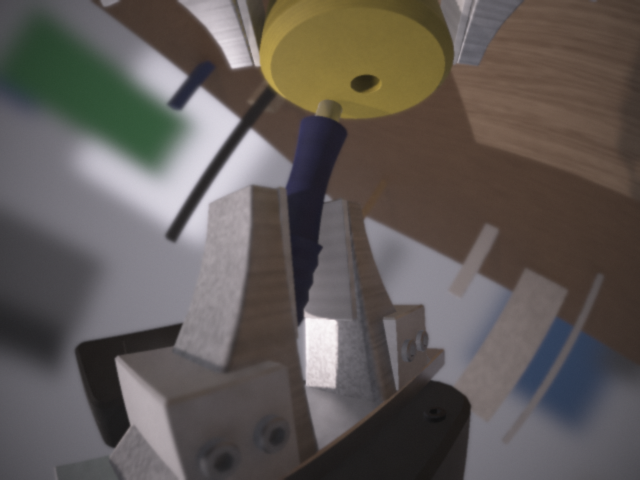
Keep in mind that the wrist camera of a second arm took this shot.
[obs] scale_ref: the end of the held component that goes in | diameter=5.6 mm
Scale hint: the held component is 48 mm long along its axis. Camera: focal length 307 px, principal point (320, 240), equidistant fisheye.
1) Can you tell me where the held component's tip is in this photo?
(330, 106)
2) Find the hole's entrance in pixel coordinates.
(366, 84)
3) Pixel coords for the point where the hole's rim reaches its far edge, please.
(365, 93)
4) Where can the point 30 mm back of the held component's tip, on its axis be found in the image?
(294, 230)
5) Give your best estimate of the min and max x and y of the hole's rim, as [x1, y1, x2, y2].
[350, 75, 381, 93]
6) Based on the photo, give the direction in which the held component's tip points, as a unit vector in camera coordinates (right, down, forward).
[0.25, -0.95, 0.16]
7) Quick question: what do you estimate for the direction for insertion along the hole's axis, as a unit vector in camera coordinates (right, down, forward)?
[0.00, -0.99, 0.17]
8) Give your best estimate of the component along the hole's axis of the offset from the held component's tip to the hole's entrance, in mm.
0.8 mm
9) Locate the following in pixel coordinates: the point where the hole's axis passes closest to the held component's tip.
(366, 87)
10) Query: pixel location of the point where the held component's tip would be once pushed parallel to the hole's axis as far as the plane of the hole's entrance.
(330, 103)
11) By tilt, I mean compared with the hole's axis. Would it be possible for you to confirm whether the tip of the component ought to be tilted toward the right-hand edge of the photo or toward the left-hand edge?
It ought to be tilted toward the left-hand edge.
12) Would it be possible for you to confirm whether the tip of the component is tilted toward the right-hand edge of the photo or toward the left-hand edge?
It is tilted toward the right-hand edge.
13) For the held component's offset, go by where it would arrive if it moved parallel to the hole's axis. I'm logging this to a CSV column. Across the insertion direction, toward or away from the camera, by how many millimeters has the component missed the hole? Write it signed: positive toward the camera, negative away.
-6.9
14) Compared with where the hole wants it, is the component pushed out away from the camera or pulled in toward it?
Pushed out
